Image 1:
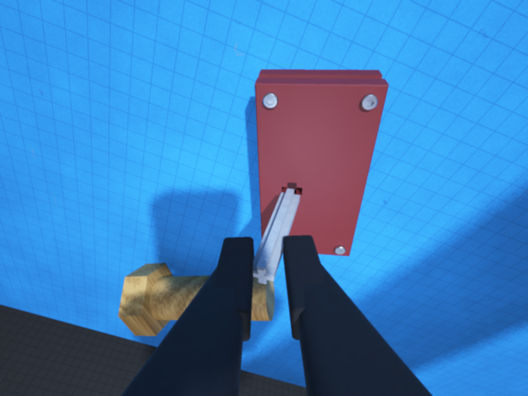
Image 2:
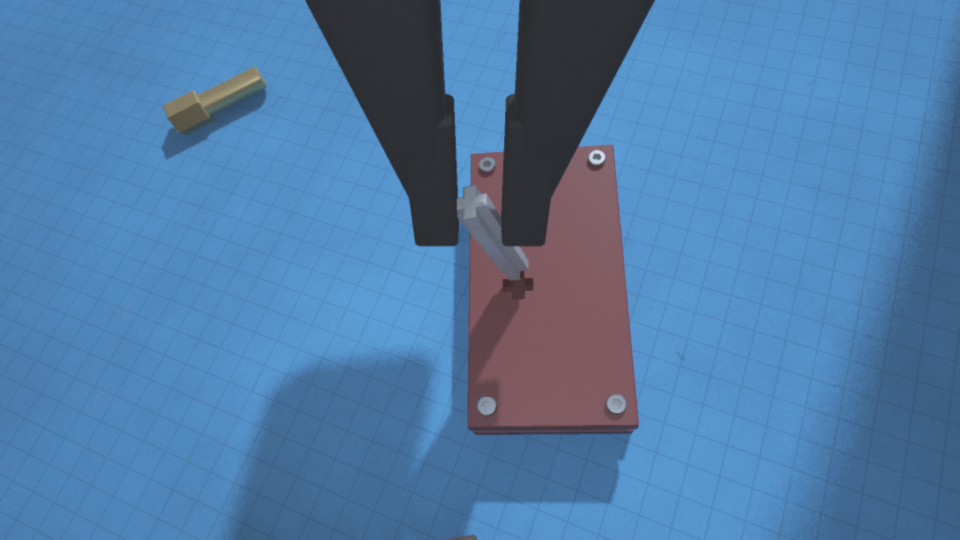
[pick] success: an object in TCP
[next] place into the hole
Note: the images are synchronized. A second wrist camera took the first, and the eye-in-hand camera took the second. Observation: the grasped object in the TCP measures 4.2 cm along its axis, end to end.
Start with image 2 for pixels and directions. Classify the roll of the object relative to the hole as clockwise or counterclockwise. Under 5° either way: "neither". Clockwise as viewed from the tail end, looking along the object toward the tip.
neither
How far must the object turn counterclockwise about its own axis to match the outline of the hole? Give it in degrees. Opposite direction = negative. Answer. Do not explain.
0
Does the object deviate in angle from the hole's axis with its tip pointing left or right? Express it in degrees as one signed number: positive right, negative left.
10
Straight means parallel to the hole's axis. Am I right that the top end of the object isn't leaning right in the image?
Yes
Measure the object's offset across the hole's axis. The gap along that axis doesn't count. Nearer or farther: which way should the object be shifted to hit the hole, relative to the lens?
Nearer
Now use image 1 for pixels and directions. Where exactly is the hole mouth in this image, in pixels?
[291, 191]
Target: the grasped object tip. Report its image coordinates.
[290, 195]
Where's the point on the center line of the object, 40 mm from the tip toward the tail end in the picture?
[262, 272]
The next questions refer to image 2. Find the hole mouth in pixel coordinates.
[517, 284]
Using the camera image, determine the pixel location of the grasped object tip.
[515, 267]
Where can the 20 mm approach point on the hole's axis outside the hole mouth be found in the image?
[512, 258]
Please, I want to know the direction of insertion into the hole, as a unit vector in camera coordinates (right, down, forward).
[0.12, 0.36, 0.92]
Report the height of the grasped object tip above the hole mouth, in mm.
6.8 mm
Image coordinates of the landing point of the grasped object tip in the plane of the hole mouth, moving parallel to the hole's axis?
[517, 276]
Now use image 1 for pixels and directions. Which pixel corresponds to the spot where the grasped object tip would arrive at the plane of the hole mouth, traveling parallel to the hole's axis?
[291, 185]
